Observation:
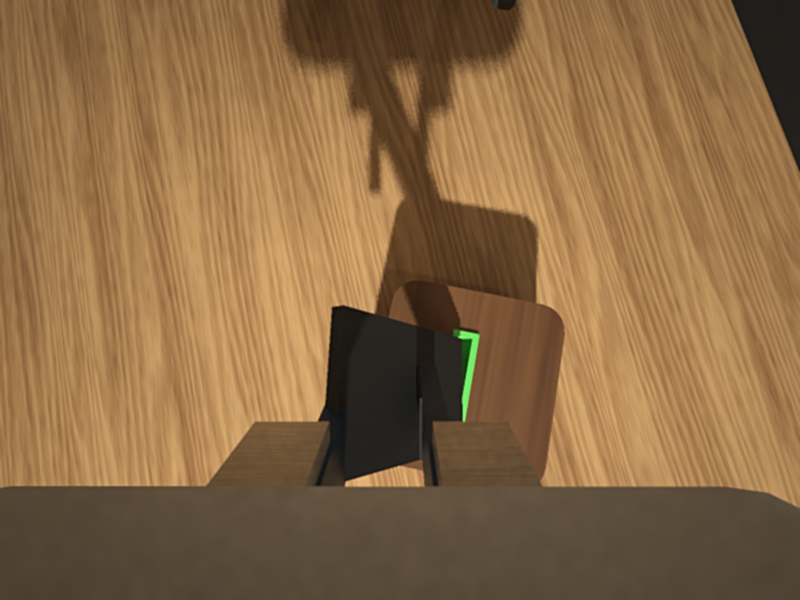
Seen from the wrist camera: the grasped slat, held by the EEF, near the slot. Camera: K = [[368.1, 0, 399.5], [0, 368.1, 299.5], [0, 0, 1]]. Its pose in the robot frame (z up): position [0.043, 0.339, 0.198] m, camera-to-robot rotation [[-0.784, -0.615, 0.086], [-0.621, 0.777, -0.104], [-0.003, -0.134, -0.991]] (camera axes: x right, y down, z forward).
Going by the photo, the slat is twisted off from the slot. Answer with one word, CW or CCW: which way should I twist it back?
CW

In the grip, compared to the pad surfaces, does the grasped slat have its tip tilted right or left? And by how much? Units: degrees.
right, 33°

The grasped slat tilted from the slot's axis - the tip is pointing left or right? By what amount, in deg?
right, 33°

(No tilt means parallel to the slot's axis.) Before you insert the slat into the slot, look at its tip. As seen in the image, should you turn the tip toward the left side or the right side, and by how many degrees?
The left side, 33 degrees

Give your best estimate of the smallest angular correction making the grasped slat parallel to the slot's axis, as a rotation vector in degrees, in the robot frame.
[16, -30, 0]

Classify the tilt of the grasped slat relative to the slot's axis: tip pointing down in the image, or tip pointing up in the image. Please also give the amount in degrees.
down, 5°

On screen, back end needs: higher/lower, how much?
Lower, 5°

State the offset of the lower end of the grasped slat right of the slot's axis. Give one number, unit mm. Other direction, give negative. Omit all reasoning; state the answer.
-0.2
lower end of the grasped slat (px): (457, 390)
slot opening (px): (456, 389)
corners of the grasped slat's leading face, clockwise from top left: (452, 338), (462, 338), (463, 447), (453, 446)
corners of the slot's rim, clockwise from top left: (458, 335), (472, 338), (454, 444), (439, 441)
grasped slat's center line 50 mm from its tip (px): (387, 390)
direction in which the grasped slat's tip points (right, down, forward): [0.55, 0.20, 0.81]
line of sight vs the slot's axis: 10°

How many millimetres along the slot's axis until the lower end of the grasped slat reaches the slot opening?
Unclear when looking along the axis: roughly 0 to 13 mm. A side view would help.
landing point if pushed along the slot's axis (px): (456, 389)
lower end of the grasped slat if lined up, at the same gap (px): (458, 390)
